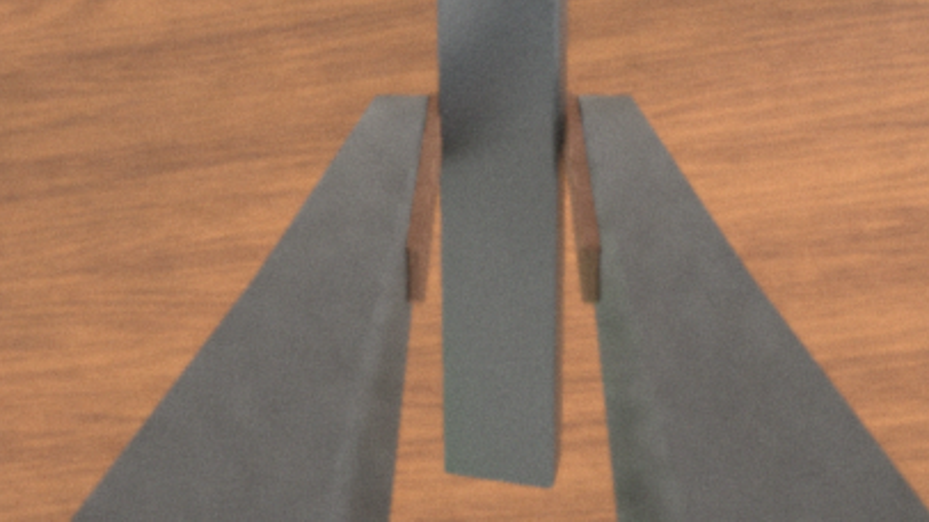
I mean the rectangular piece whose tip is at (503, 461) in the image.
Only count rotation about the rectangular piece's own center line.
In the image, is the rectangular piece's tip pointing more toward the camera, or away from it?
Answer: Away

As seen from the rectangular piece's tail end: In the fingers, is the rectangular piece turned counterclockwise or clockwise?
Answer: Clockwise

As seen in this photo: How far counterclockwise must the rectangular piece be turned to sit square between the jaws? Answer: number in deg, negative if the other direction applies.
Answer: 12

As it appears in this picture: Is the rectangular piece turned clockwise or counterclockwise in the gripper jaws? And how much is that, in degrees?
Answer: Clockwise, 12°
